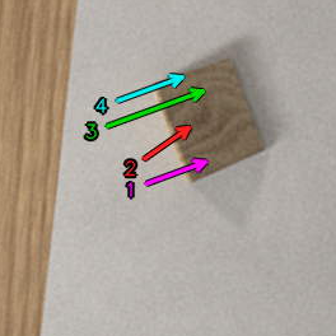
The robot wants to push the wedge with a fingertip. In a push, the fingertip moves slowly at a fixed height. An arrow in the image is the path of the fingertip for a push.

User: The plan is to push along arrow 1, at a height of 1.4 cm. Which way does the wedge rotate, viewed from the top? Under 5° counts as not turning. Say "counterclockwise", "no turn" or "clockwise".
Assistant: counterclockwise
